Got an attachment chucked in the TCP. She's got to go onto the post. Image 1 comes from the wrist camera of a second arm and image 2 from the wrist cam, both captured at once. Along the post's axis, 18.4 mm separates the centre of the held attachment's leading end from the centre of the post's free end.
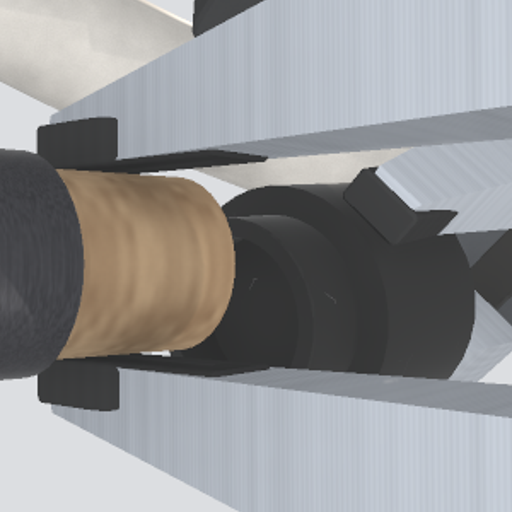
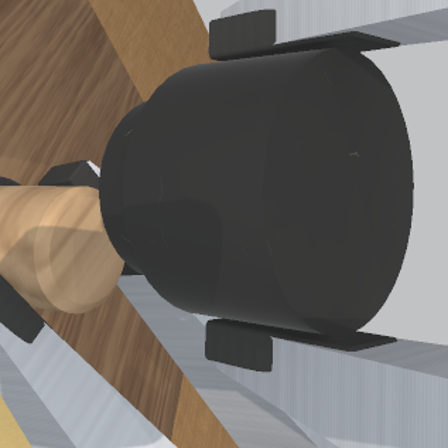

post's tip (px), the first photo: x=182, y=263
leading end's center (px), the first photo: x=230, y=318
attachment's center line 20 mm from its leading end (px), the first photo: x=305, y=305
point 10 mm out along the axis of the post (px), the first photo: x=231, y=263
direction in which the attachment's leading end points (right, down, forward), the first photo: [-0.78, 0.07, -0.62]
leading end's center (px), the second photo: x=166, y=188
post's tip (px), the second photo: x=90, y=250
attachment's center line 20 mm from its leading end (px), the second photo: x=253, y=189
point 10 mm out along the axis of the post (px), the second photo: x=128, y=253
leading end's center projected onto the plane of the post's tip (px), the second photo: x=94, y=187
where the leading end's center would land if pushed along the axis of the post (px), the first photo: x=145, y=322

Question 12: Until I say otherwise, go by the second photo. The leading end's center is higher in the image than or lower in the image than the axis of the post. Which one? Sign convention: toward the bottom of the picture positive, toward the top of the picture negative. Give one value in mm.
-12.3

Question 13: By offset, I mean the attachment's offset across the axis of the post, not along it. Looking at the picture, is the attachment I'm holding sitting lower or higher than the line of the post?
higher

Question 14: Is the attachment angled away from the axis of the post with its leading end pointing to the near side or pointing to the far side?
far side

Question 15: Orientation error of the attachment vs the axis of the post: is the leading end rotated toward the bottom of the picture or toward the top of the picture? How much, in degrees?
1° up

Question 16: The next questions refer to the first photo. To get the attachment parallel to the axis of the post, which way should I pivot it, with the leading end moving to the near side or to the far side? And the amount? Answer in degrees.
3° to the far side

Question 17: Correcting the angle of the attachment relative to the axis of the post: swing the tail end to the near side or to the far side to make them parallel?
near side

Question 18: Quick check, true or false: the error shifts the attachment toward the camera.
False

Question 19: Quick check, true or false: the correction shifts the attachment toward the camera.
True
